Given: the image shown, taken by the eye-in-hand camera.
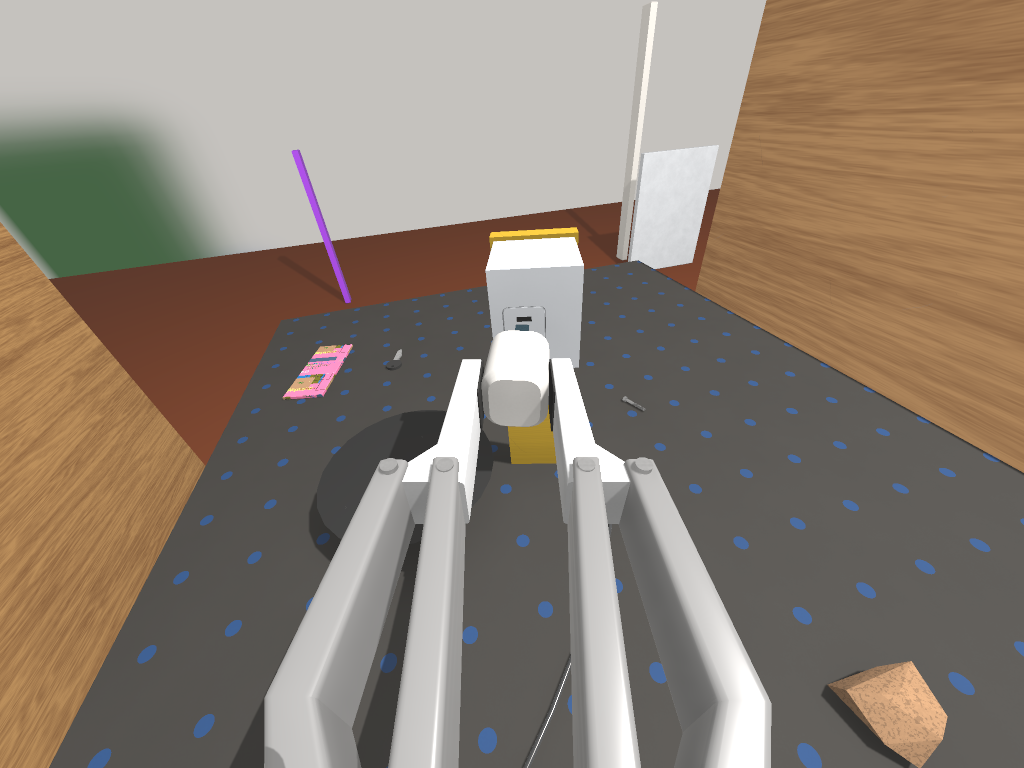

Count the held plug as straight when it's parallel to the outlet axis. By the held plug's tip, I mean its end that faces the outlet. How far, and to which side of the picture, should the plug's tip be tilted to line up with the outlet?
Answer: 2° to the left

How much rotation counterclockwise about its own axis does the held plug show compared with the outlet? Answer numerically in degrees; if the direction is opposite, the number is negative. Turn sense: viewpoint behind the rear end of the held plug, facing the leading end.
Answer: -3

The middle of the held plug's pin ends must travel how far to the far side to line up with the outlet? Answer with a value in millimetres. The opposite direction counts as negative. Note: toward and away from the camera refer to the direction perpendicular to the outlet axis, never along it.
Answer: 0.4

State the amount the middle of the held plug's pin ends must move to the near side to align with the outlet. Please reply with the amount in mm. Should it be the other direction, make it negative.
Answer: -0.4
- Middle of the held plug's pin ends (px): [522, 337]
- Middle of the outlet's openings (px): [524, 330]
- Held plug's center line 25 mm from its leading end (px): [519, 366]
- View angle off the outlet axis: 29°
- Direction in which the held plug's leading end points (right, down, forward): [0.08, -0.60, 0.80]
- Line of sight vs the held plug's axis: 30°
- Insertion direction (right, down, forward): [0.04, -0.60, 0.80]
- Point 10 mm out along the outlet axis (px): [524, 340]
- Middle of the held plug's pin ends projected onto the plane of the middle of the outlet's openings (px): [522, 330]
